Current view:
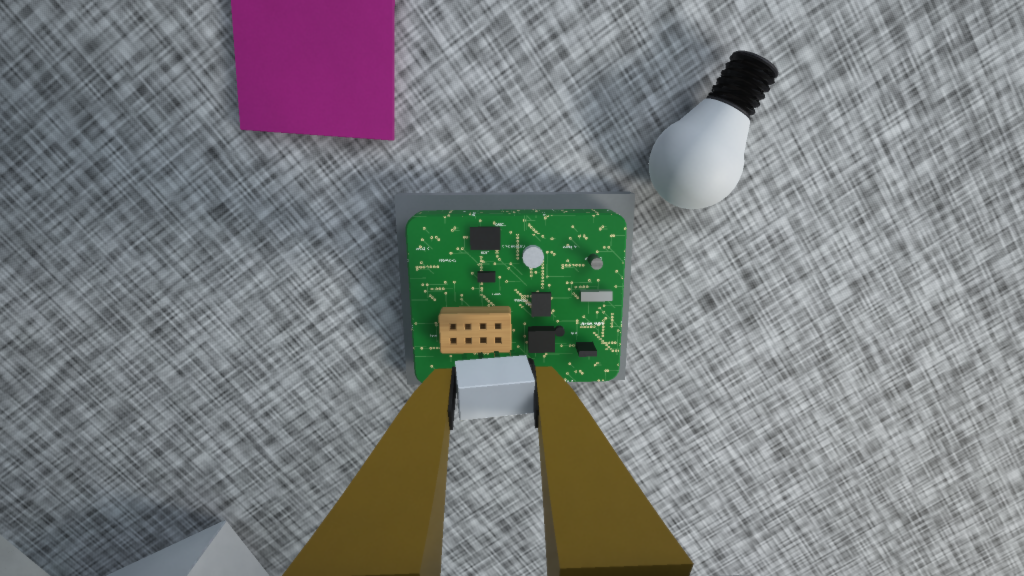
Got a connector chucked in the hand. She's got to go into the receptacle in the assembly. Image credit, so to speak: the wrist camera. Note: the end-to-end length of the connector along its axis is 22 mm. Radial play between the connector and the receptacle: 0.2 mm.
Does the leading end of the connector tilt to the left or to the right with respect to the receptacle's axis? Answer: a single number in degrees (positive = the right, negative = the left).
-9

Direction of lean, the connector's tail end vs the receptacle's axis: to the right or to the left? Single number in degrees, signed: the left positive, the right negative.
-9

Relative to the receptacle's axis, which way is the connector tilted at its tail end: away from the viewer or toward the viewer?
away

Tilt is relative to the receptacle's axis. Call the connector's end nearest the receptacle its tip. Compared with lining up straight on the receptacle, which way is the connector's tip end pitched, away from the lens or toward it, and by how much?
Toward the lens, 8°

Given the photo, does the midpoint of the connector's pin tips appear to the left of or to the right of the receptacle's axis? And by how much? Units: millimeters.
5.0 mm right

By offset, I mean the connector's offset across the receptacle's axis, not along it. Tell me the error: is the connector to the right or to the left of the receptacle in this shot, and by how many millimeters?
To the right, 5.0 millimeters

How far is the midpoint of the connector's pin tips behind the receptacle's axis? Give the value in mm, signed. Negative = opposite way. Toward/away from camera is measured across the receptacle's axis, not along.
3.3

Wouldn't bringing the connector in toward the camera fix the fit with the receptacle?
Yes

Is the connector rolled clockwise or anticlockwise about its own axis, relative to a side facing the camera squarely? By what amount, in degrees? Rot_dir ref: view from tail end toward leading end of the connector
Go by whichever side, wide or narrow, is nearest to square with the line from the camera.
10 deg clockwise
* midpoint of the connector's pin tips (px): (488, 360)
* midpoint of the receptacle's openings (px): (475, 333)
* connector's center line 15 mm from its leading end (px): (494, 387)
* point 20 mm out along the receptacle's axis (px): (472, 356)
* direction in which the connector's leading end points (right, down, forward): [-0.18, -0.41, 0.90]
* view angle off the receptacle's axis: 21 deg

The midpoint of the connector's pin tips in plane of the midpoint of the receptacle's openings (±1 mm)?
no
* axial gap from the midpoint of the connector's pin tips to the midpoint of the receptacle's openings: 14.1 mm
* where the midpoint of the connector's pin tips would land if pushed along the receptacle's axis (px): (489, 344)
